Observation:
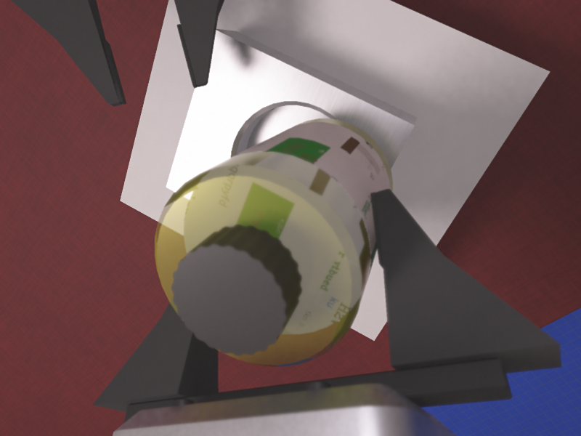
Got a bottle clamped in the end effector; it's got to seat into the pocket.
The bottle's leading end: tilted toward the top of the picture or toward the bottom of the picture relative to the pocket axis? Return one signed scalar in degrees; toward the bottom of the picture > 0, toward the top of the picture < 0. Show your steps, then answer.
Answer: Leading end at (326, 184)
50 mm back along its center line: (290, 227)
If it were straight, that would be at (289, 227)
The difference has a component of 0.4 px toward the top of the picture
At about 2.98 px/mm, that's 0.4 / 2.98 = 0.1 mm
Its rear end leans asin(0.1 / 50) = 0° that way
Answer: 0

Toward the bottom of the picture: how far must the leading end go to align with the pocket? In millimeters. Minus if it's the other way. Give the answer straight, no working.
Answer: -2.7

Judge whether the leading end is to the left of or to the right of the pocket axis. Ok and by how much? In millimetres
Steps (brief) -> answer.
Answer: Leading end at (326, 184), pocket at (292, 171)
Gap along the axis ≈ 6.4 mm
Pushed straight in, it lands at (329, 180)
Its miss has a component of 37.1 px to the right
Scale that way ≈ 2.25 px/mm
Offset = 37.1 / 2.25 = 16.5 mm
Answer: 16.5 mm right

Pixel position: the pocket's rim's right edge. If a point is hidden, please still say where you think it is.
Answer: (356, 176)

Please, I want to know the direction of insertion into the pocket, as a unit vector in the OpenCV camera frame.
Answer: [0.30, -0.34, 0.89]

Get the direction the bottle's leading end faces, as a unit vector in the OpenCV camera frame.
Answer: [0.30, -0.33, 0.89]

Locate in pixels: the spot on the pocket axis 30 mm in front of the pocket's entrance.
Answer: (269, 191)

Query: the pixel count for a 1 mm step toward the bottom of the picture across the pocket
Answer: 2.2
